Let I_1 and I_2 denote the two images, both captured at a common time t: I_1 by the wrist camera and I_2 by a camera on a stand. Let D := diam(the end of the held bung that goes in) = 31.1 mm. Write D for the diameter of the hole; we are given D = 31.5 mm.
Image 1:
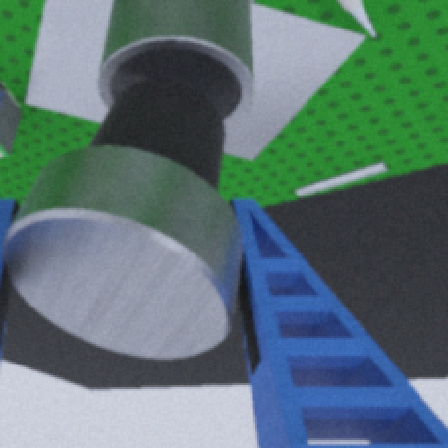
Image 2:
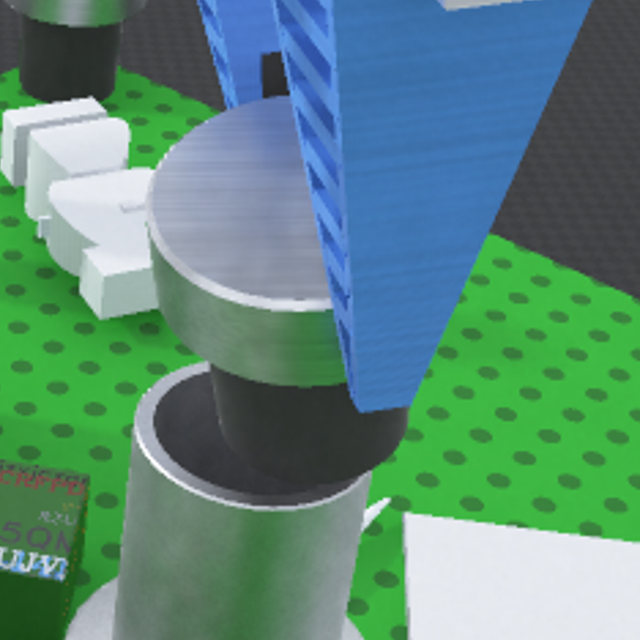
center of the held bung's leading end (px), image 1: (166, 127)
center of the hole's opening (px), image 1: (174, 93)
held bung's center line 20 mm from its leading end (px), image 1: (146, 187)
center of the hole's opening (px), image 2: (254, 429)
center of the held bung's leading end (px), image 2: (313, 410)
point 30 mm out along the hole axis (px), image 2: (278, 267)
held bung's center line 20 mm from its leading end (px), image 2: (308, 321)
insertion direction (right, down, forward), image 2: [-0.05, 0.85, 0.52]
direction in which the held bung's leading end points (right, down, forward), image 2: [0.14, 0.73, 0.67]
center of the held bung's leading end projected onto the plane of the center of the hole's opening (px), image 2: (309, 431)
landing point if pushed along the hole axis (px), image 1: (167, 113)
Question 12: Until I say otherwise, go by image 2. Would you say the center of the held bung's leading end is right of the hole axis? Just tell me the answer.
yes
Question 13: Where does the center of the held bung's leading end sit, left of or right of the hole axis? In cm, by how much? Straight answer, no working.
0.83 cm right
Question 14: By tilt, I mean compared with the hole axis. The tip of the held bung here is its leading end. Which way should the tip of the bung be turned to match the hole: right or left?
Left
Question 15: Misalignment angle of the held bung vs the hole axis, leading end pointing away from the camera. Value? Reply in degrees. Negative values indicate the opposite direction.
13
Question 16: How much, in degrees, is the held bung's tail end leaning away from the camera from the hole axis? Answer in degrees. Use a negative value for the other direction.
-13
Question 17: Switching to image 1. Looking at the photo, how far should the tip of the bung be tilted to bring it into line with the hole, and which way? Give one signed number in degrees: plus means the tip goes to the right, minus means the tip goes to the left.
-9°
